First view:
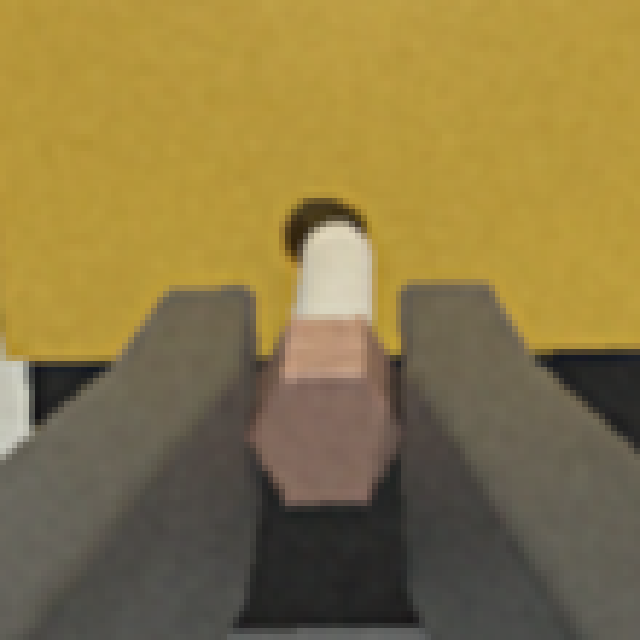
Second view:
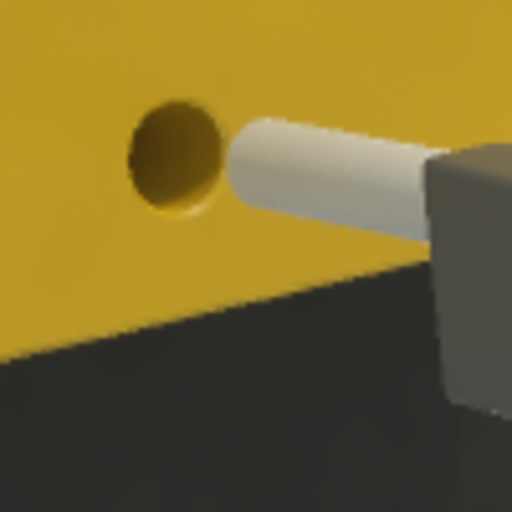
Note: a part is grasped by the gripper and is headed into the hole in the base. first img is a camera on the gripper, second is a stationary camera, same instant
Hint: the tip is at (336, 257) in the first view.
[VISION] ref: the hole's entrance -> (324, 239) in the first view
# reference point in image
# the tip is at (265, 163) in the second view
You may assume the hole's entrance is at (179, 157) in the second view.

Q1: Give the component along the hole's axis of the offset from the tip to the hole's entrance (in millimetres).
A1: 10.6 mm

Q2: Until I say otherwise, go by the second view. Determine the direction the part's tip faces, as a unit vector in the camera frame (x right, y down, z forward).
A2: [-0.58, -0.16, 0.80]

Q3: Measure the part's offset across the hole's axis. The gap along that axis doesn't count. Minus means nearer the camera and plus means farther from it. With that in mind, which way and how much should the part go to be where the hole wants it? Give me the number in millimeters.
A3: -1.3 mm

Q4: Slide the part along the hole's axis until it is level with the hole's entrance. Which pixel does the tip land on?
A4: (194, 149)

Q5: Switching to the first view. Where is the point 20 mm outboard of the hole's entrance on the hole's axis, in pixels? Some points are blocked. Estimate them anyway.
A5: (320, 282)

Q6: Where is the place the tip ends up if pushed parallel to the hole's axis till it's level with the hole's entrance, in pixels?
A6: (338, 235)

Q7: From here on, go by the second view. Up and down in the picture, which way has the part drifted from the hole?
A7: Up

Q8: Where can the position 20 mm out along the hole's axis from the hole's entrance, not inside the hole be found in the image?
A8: (313, 184)

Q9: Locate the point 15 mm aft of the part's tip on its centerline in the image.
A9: (368, 183)
